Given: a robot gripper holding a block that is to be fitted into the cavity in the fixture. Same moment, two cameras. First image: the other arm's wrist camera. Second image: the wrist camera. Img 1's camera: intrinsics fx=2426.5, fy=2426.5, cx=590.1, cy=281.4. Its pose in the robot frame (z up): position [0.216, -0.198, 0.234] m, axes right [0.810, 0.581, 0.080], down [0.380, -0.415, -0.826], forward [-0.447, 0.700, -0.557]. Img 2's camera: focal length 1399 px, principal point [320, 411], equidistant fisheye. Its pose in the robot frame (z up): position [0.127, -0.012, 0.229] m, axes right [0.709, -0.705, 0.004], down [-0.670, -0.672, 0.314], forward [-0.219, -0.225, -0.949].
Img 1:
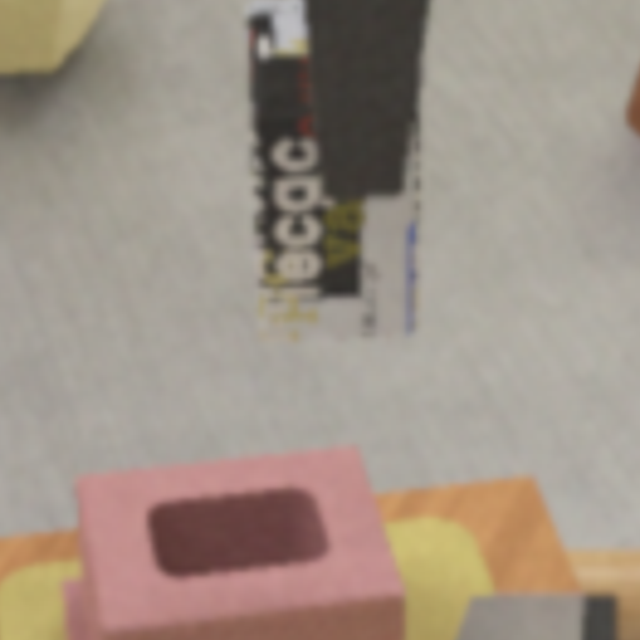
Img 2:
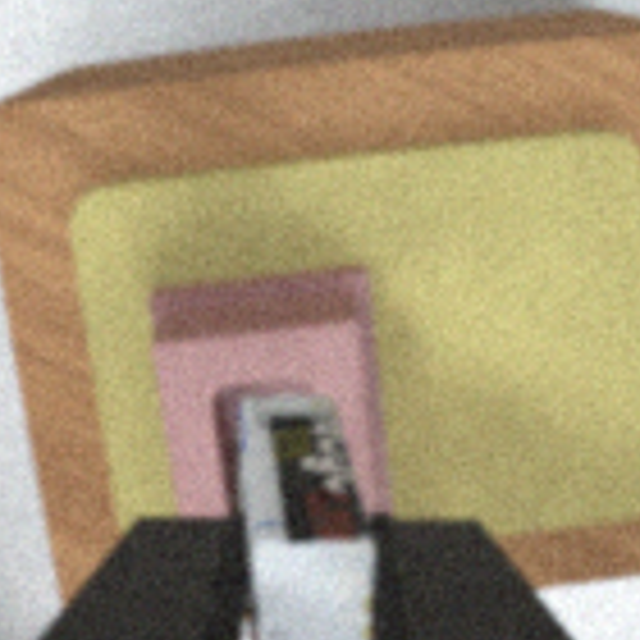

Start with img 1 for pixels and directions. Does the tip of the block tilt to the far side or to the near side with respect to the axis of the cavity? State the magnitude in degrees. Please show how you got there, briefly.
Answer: If it were straight, the block would be seen about 55° from end-on
It's seen about 50° from end-on
Its rear end leans 55 - 50 = 5° to the near side, so its tip points to the far side
Final answer: Far side, 5°
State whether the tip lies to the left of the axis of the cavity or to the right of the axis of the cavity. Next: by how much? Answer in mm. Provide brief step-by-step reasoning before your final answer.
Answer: Tip at [335, 309], cavity at [237, 531]
Gap along the axis ≈ 30.4 mm
Pushed straight in, it lands at [329, 544]
Its miss has a component of 92.3 px right
Scale that way ≈ 9.5 px/mm
Offset = 92.3 / 9.5 = 9.7 mm
Final answer: Right, 9.7 mm
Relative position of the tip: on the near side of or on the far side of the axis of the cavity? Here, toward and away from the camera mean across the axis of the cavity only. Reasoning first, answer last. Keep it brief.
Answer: Img 1: tip at [335, 309], cavity at [237, 531]
Img 2: tip at [287, 466], cavity at [270, 452]
Let g be the gap along the axis, d the offset away from img 1's camera, and s the offset to the right in img 1
s ≈ 9.7 mm
In img 1 it looks 21.7 mm out along the axis: 0.77 g + 0.64 d - 0.02 s = 21.7
In img 2 it looks 1.9 mm across the axis (right is positive): -1.0 d - 0.02 s = 1.9
Solving: g = 30.2 mm, d = -2.1 mm
Final answer: Near side
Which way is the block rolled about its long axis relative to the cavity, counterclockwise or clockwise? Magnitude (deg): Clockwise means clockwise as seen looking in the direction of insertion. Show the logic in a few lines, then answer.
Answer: Across its tip, its midline runs from [258, 313] to [413, 305]
Matched to the cavity, that would run from [259, 319] to [411, 299]
So it's rolled about 7° clockwise
Final answer: Clockwise, 7°
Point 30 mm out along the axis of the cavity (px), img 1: [237, 299]
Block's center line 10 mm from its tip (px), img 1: [335, 229]
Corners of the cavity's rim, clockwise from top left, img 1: [142, 503], [312, 484], [334, 559], [158, 581]
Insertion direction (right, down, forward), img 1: [-0.08, 0.83, 0.56]
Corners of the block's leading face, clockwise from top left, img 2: [239, 396], [335, 394], [334, 532], [241, 535]
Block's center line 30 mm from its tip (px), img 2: [310, 605]
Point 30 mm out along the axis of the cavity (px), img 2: [261, 550]
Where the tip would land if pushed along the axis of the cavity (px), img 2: [292, 378]
